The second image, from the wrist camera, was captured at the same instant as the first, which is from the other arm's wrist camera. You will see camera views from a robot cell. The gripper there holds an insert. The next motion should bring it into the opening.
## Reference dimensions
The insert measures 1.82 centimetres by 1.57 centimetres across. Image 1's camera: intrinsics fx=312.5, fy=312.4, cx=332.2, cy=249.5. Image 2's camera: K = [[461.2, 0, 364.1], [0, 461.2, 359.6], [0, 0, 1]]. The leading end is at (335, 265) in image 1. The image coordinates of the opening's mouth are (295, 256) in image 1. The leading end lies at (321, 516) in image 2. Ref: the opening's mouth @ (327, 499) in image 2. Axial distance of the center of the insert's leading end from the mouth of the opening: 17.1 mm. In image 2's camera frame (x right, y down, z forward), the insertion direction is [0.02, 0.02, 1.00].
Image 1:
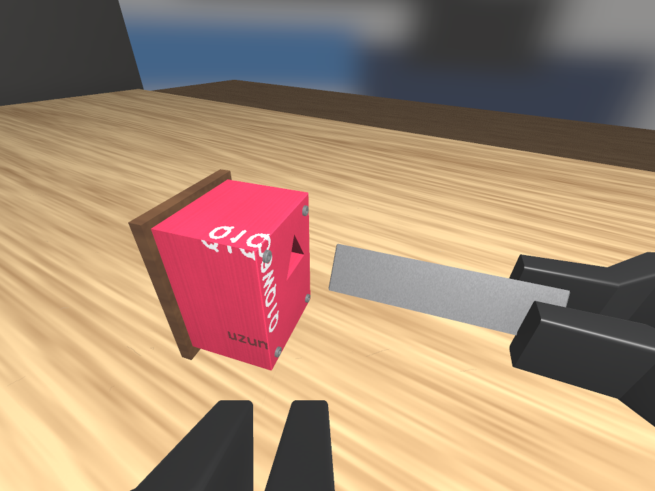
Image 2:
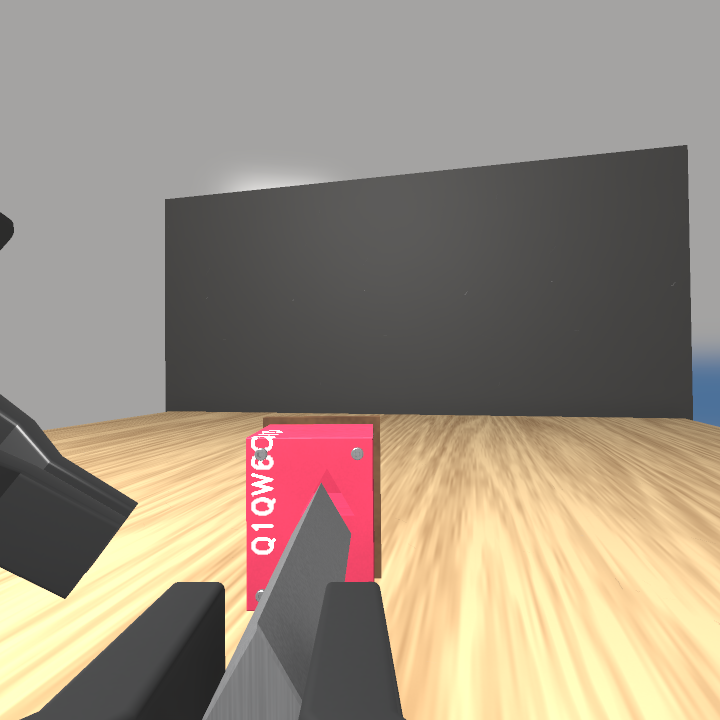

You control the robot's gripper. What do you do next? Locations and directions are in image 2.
It's lined up and straight, so guide it straight in.
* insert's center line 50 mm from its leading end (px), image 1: (468, 294)
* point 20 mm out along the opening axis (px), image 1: (342, 266)
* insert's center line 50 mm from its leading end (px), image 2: (292, 598)
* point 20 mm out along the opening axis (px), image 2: (320, 518)
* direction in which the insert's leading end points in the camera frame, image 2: [0.02, 0.01, 1.00]
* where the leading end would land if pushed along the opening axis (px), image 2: (327, 500)
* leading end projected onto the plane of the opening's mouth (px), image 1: (295, 256)
